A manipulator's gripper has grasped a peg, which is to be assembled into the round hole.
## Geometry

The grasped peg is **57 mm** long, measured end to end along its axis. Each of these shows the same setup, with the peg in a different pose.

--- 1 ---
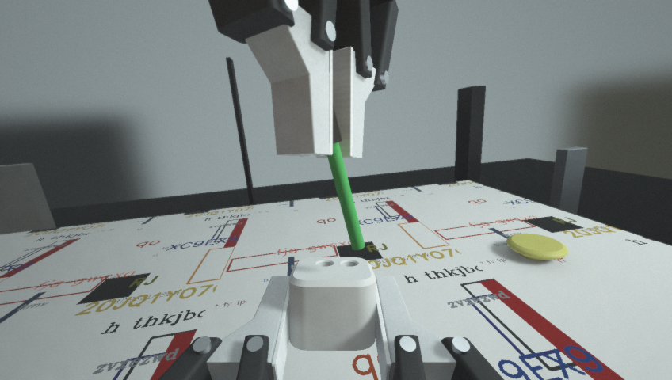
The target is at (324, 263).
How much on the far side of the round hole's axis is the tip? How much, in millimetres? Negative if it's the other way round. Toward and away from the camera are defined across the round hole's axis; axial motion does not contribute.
-11.4
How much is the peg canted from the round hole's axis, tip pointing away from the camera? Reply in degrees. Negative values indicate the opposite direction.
9
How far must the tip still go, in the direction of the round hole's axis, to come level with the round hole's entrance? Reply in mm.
9.8 mm

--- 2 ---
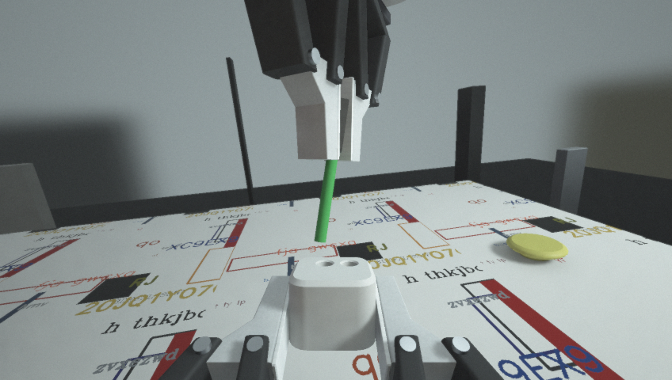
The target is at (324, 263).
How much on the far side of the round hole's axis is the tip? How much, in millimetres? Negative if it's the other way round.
0.4
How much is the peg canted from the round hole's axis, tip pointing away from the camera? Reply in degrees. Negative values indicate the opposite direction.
-7
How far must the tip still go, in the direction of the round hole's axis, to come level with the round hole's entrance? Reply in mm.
8.5 mm
